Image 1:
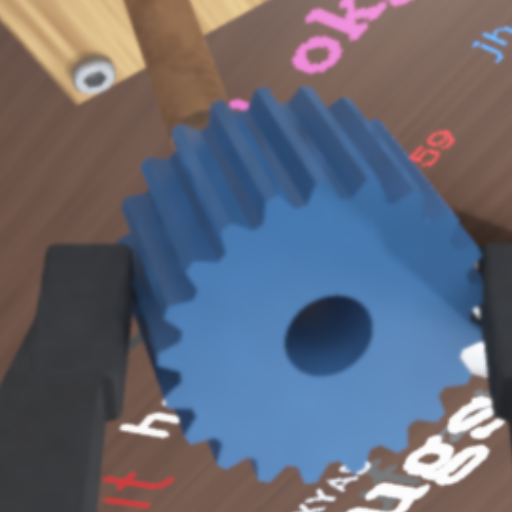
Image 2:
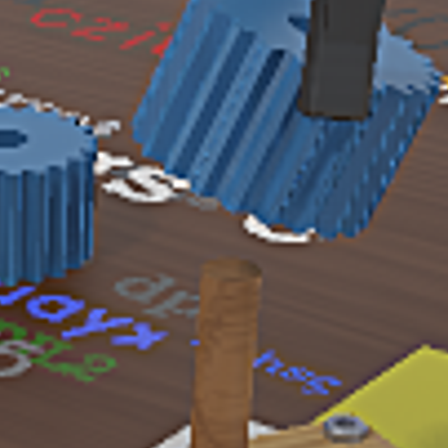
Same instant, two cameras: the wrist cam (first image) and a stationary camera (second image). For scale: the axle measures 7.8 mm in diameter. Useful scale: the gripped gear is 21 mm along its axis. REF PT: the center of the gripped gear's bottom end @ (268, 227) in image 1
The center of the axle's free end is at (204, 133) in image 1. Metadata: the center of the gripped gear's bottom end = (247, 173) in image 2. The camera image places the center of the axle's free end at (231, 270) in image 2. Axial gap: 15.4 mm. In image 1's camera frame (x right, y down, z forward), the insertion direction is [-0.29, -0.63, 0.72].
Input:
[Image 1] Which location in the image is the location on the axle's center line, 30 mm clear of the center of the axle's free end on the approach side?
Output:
(281, 351)
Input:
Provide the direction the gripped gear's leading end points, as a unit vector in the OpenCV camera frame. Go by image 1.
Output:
[-0.28, -0.32, 0.91]
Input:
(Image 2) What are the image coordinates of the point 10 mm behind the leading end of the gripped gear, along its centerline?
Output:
(281, 106)
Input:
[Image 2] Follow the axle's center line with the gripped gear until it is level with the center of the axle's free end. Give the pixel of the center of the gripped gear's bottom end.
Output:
(239, 279)
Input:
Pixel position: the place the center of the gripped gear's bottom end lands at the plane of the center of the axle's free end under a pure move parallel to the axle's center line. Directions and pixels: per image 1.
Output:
(229, 123)
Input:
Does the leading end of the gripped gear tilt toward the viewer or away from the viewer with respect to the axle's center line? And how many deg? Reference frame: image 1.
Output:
21 deg away
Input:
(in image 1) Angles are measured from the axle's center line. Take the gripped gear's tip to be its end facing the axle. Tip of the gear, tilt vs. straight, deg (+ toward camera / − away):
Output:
-21°
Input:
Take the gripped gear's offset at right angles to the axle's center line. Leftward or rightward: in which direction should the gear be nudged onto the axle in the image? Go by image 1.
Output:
Leftward
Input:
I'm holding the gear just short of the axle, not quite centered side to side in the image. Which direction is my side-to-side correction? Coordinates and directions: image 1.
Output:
Leftward.
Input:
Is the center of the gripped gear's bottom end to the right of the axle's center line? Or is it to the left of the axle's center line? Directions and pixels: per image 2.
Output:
right
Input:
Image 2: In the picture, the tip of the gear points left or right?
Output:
left
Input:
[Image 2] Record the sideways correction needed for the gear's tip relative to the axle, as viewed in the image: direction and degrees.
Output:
Right, 21°
